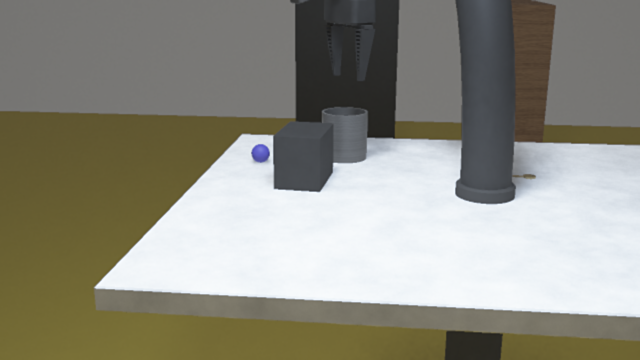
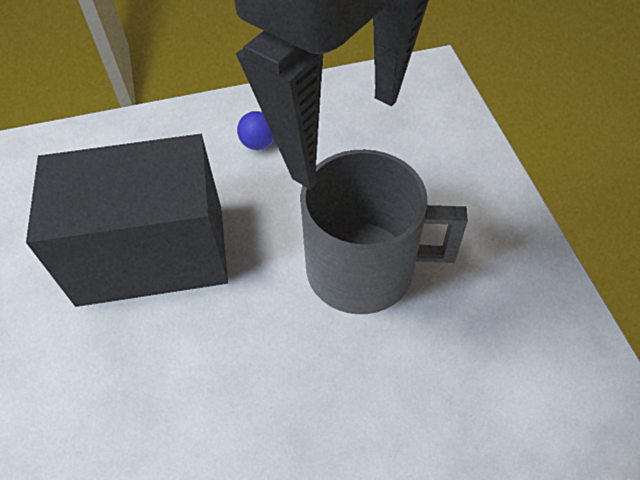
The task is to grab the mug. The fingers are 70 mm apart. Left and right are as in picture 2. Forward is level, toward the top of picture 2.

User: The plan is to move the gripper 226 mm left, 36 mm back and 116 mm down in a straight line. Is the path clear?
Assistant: No
